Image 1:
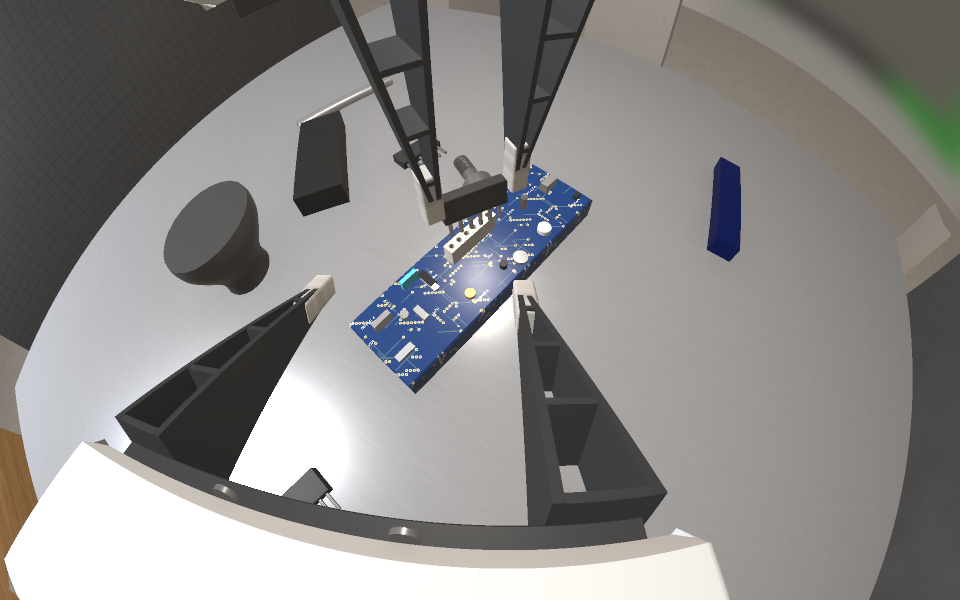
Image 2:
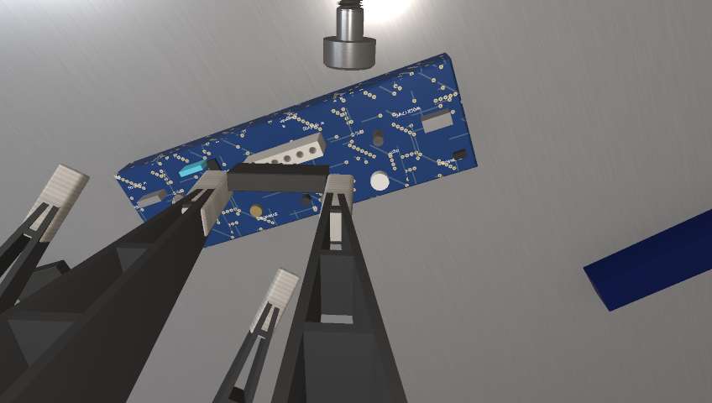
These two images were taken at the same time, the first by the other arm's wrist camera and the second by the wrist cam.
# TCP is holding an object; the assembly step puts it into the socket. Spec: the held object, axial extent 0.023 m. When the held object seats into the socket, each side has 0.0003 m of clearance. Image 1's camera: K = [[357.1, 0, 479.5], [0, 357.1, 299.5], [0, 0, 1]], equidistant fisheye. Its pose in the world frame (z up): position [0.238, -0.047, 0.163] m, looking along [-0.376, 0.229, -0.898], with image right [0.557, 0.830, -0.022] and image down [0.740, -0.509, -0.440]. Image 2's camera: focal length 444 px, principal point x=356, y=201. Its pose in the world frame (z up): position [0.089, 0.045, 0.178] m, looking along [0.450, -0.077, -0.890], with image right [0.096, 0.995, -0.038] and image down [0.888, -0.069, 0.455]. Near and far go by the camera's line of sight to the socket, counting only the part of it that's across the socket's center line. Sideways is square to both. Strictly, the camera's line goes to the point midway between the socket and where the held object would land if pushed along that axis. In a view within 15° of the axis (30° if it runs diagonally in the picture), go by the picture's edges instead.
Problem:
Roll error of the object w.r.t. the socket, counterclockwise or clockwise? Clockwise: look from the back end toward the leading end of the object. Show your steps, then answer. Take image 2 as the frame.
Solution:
Across its leading end, its midline runs from x=251, y=164 to x=324, y=166
Matched to the socket, that would run from x=254, y=177 to x=322, y=153
So it's rolled about 21° clockwise
So: clockwise
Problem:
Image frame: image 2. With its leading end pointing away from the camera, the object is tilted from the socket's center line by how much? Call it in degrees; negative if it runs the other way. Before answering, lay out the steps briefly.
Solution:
Leading end at x=288, y=165
20 mm back along its center line: x=278, y=180
If it were straight, that would be at x=277, y=189
The difference has a component of 7.9 px toward the camera
At about 2.73 px/mm, that's 7.9 / 2.73 = 2.9 mm
Its back end leans asin(2.9 / 20) = 8° that way, so its leading end points away from the camera
So: +8
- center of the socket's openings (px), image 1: x=470, y=229
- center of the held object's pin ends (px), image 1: x=476, y=225
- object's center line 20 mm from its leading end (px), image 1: x=472, y=193
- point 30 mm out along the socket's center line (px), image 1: x=467, y=186
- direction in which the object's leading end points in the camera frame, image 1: [0.07, 0.56, 0.82]
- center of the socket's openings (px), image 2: x=281, y=161
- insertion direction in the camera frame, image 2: [0.04, -0.46, 0.89]
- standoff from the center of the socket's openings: 2.3 mm
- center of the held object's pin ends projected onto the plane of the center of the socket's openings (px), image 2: x=289, y=163
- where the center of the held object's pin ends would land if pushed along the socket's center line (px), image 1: x=476, y=228
